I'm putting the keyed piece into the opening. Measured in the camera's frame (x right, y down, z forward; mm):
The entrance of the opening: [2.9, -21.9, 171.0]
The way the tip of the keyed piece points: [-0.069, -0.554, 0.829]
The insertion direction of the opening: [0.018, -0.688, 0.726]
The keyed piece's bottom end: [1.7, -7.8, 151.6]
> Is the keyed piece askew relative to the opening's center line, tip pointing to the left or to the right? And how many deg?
Left, 5°

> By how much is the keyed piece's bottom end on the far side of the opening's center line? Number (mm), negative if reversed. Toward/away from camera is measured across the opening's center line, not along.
-3

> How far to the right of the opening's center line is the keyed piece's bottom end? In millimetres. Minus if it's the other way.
-1

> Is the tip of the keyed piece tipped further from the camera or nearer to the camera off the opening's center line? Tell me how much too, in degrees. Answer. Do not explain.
Further, 10°
